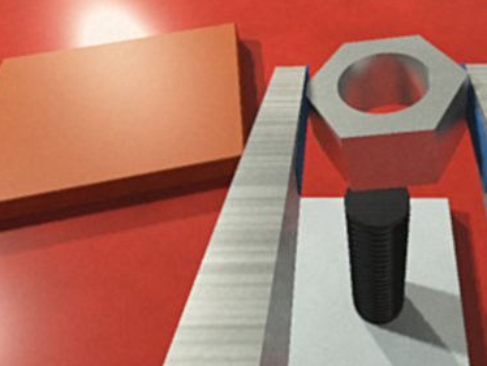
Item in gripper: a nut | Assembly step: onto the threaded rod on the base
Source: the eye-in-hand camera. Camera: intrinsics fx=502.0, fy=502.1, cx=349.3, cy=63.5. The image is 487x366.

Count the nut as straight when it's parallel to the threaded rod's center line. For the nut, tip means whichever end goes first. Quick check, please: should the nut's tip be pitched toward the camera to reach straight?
No

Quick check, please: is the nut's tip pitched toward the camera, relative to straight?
Yes

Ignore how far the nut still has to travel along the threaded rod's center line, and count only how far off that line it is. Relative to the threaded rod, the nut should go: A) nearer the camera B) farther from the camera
B

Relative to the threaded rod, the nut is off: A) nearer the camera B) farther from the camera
A

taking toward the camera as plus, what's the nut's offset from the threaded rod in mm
+3.2 mm

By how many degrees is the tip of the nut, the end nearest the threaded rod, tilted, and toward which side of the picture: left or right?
6° to the right

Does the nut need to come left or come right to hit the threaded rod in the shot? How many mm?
Left, 3.6 mm

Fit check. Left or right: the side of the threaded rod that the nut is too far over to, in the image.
Right
